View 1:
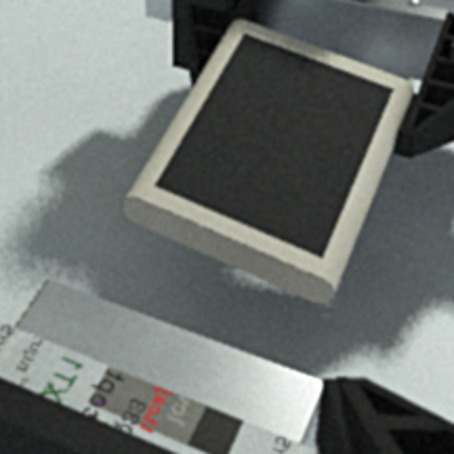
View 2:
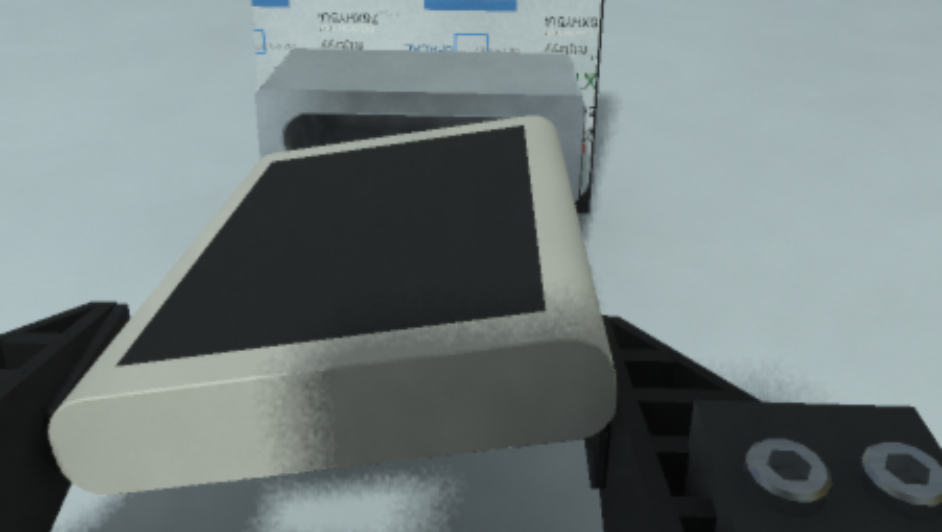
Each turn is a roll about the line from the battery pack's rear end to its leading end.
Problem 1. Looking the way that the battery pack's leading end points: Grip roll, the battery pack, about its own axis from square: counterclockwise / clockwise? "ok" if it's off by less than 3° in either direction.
counterclockwise

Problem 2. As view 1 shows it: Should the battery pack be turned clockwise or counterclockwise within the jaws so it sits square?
counterclockwise
